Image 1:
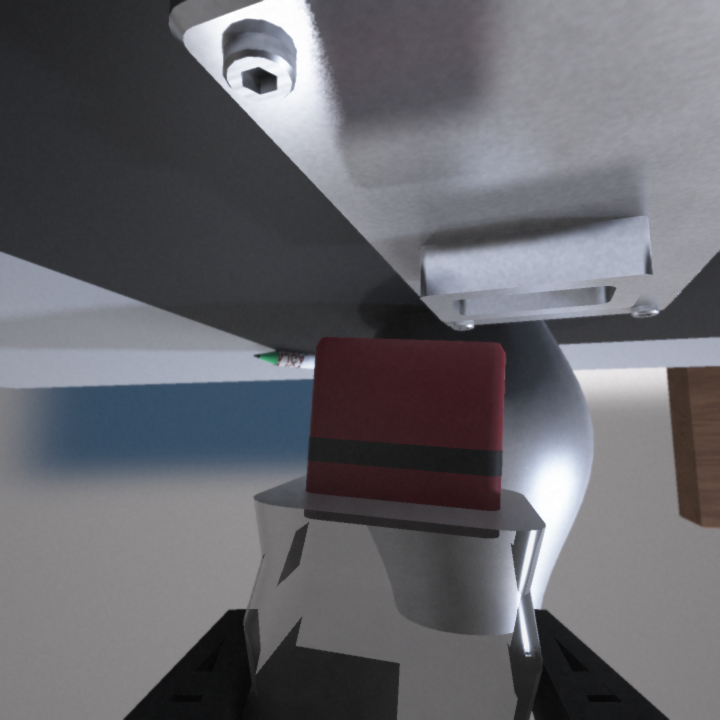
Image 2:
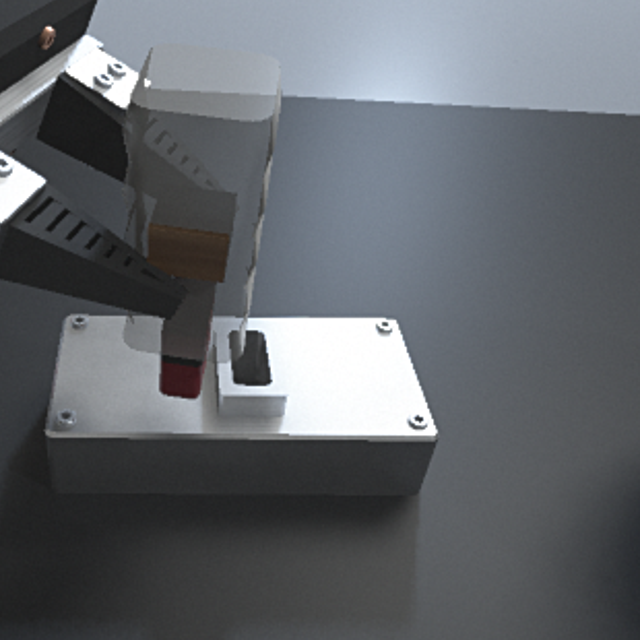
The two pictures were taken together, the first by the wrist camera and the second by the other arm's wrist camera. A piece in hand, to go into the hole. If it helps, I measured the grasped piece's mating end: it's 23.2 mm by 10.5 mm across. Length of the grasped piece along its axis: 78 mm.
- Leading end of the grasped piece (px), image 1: (410,345)
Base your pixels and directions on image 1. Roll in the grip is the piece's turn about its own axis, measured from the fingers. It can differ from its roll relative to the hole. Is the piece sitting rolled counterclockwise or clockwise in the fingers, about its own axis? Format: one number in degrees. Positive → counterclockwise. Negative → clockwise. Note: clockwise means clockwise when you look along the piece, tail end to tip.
11.4
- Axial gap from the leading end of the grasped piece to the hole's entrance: 0.009 m
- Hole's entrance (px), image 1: (529,302)
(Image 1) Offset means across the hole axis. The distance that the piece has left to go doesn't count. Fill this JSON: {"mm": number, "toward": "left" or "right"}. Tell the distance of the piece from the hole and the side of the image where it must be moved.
{"mm": 17, "toward": "right"}
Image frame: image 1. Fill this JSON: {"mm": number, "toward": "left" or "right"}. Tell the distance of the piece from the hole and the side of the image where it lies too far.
{"mm": 17, "toward": "left"}
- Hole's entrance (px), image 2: (249,356)
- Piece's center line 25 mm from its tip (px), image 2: (190,293)
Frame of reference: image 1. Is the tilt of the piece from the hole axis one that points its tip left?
No
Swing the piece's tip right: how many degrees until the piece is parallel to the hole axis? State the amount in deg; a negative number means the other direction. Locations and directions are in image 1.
-4.1
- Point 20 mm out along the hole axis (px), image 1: (536,430)
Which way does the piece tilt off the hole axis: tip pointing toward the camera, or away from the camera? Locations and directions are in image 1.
Toward
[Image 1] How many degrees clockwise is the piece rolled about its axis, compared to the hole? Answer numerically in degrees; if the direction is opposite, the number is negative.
9.5
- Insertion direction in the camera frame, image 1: [0.00, -0.99, 0.14]
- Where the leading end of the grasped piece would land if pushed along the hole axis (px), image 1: (409,277)
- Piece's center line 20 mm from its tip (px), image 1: (402,502)
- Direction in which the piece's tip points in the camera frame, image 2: [-0.06, 0.72, 0.69]
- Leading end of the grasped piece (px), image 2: (185,366)
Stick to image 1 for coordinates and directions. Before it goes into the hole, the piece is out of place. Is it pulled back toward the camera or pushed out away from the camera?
Pulled back
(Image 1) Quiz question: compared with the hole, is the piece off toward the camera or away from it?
Toward it
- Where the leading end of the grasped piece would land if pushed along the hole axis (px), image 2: (183,391)
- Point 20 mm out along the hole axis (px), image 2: (255,300)
